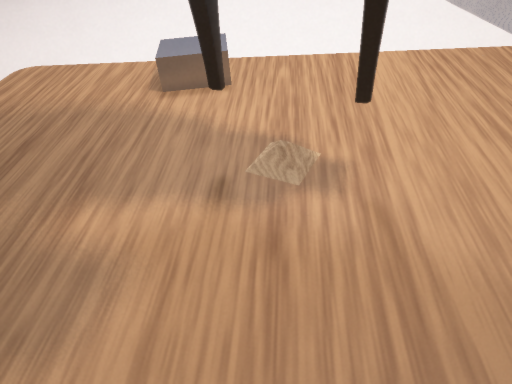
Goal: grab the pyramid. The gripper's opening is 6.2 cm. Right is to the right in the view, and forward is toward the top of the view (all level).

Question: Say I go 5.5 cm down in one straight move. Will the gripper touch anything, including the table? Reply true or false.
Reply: true
